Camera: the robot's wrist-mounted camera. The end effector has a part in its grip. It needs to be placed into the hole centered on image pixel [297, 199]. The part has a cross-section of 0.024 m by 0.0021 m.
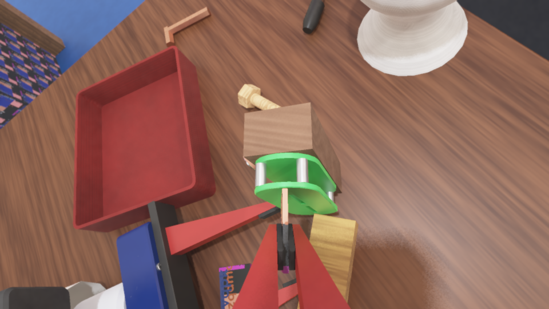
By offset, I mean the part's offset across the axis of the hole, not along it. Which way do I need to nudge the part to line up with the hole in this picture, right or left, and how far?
Right, 6 mm
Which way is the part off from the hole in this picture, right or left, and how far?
Left, 6 mm
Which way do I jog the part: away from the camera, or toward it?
away
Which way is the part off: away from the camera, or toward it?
toward
